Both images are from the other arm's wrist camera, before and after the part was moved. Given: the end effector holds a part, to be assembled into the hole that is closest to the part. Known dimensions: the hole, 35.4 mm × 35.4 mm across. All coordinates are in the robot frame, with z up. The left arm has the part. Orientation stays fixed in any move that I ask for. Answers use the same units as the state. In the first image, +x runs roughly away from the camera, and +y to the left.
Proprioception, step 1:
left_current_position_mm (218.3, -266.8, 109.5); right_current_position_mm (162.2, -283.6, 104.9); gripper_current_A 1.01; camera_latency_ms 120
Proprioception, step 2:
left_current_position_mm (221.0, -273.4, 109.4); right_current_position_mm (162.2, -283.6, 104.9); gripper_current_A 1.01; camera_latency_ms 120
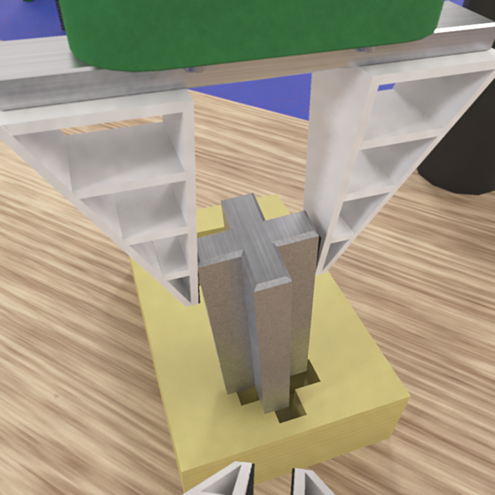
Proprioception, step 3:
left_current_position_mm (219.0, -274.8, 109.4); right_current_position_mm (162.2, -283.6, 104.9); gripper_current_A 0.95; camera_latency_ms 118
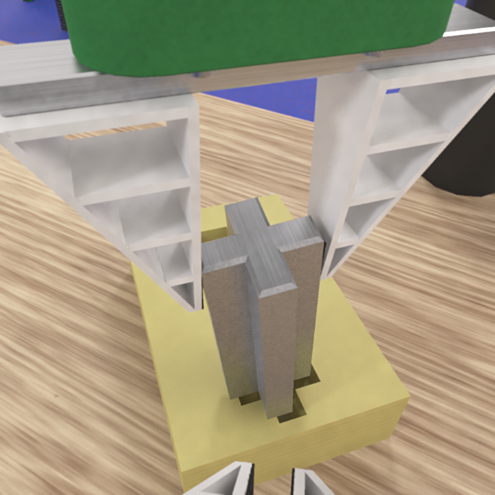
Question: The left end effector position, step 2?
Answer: (221.0, -273.4, 109.4)
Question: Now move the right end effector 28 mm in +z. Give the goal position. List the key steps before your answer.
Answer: Now at (162.2, -283.6, 104.9)
Move by (0.0, 0.0, 28.0)
x: 162.2 + 0.0 = 162.2
y: -283.6 + 0.0 = -283.6
z: 104.9 + 28.0 = 132.9
So: (162.2, -283.6, 132.9)
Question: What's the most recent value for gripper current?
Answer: 0.95 A
